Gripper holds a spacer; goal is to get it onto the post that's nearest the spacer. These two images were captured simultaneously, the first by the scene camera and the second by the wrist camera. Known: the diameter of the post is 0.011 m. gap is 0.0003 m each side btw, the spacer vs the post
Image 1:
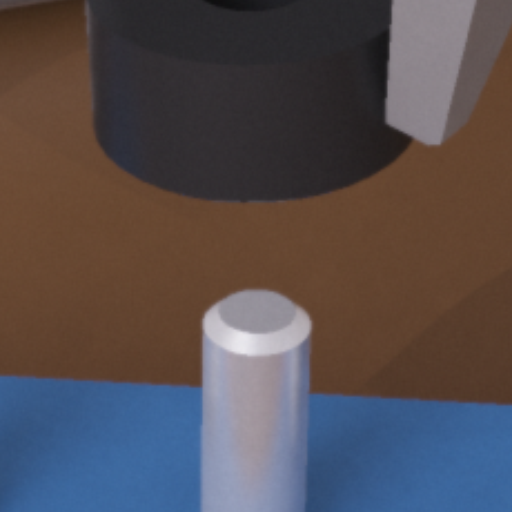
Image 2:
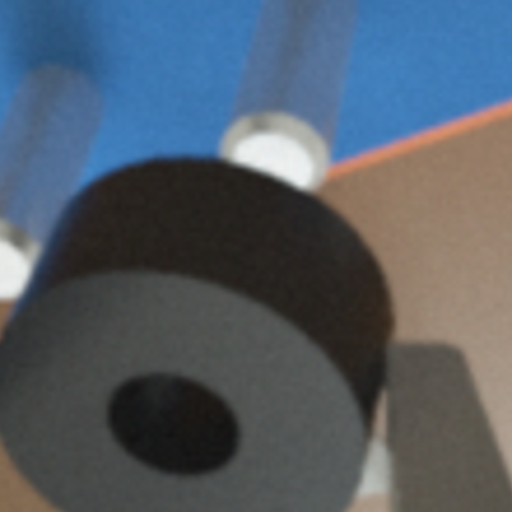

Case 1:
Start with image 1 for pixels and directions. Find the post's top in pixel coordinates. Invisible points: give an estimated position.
(257, 311)

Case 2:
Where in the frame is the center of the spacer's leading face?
(256, 119)

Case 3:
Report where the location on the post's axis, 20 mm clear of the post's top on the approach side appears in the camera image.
(260, 147)

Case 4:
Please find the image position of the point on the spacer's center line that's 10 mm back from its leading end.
(253, 32)

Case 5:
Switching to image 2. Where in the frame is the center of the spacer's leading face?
(217, 299)

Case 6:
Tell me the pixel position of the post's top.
(272, 166)

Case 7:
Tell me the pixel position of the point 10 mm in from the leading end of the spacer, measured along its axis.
(189, 378)

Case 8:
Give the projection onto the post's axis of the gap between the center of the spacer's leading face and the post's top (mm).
21.7 mm

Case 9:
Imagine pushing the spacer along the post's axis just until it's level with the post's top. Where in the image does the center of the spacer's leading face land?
(255, 150)

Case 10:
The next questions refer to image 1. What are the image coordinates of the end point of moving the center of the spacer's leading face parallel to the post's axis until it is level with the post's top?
(253, 297)

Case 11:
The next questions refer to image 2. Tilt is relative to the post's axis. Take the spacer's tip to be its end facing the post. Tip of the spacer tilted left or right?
Right

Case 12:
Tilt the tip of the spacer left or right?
Left

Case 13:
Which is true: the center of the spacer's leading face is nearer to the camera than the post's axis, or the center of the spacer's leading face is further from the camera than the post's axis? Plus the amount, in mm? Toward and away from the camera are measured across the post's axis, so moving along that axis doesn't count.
Nearer, 1.5 mm

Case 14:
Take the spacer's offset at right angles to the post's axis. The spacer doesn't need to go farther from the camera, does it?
Yes, it does.
